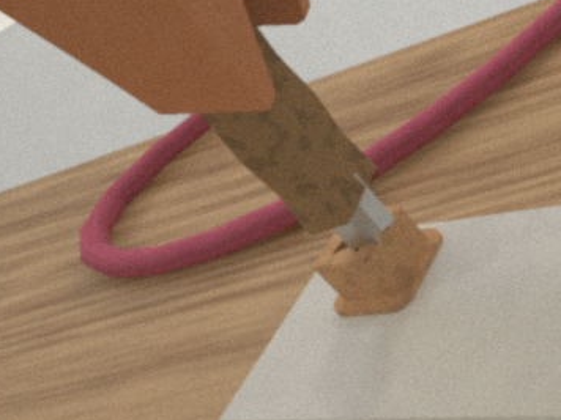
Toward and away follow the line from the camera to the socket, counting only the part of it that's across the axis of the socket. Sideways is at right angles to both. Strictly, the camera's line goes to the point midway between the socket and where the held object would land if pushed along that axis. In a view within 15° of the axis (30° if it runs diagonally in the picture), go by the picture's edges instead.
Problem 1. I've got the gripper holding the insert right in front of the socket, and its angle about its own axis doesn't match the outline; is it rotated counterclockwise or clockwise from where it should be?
It's rotated 11° counterclockwise from where it should be.
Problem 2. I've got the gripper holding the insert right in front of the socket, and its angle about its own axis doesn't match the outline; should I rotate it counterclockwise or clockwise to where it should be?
Rotate it 11° clockwise.
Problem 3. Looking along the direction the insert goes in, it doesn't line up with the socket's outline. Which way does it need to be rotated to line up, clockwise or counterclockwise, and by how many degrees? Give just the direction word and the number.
clockwise 11
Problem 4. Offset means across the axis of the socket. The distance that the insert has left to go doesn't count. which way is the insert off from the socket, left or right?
right
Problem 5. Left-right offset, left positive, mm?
-2.1 mm
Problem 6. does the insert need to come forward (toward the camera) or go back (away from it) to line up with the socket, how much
back, 2.9 mm
